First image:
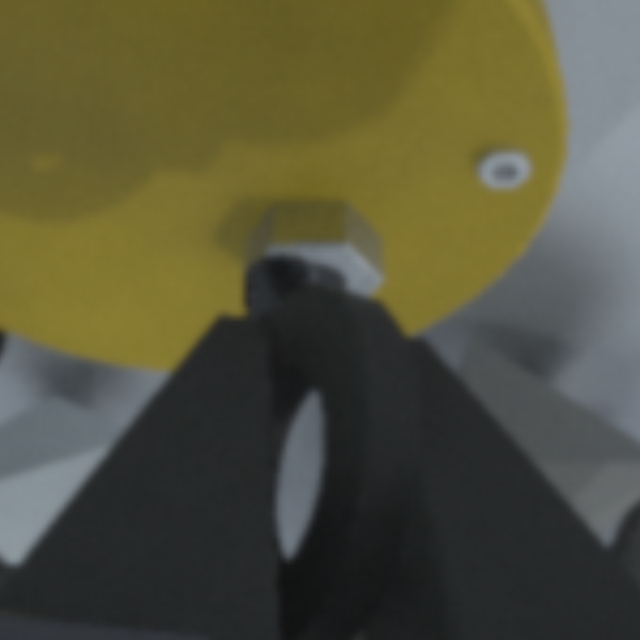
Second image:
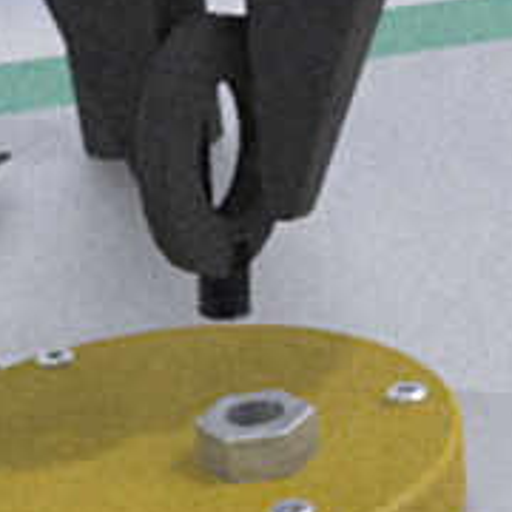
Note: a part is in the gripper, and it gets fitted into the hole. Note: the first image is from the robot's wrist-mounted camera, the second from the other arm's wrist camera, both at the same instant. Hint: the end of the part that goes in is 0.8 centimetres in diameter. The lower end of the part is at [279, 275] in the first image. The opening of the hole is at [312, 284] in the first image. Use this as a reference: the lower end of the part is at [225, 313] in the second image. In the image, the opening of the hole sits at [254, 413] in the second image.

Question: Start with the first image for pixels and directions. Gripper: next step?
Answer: Swing the part's rear end 6° to the left and 2° further from the camera, pivoting on its tip. Move the part 3.7 mm to the right and 14.2 mm further from the camera. Then slide it straight in.
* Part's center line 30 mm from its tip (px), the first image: [304, 536]
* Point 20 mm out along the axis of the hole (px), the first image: [310, 431]
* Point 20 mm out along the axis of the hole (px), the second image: [234, 274]
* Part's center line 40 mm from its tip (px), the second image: [214, 20]
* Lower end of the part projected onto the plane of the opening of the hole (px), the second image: [234, 374]
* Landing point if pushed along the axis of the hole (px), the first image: [282, 206]
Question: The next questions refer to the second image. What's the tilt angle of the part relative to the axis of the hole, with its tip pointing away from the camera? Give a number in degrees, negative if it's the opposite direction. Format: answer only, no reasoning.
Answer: -2
